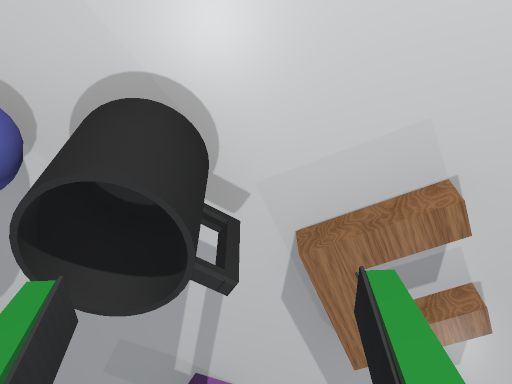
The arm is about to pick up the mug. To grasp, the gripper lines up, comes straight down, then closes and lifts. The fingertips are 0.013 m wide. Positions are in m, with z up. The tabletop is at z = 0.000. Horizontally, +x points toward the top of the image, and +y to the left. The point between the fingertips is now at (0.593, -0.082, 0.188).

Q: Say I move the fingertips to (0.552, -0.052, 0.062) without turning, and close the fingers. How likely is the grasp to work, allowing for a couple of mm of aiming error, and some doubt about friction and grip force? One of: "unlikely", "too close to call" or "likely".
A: likely

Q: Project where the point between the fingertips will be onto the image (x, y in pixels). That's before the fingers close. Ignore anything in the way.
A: (173, 171)

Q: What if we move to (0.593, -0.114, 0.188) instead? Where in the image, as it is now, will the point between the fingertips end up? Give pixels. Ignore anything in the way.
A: (365, 292)

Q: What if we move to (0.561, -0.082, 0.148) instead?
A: (226, 277)

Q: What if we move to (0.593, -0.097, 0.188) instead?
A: (288, 293)

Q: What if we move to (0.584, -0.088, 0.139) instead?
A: (246, 203)
